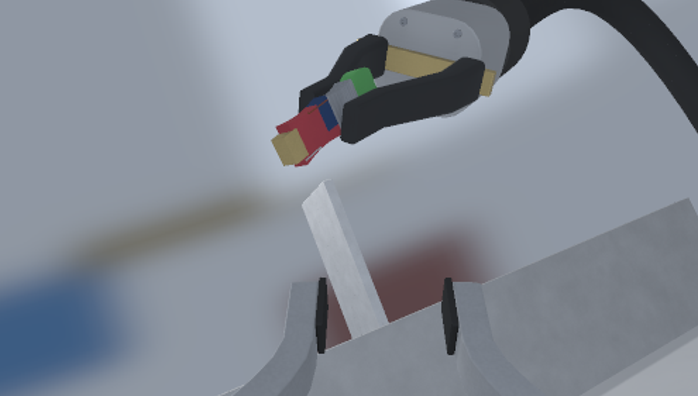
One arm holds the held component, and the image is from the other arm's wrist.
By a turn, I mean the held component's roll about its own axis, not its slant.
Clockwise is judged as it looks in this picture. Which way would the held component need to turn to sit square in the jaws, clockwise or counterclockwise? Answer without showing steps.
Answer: clockwise
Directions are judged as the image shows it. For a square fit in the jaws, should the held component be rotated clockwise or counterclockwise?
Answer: clockwise
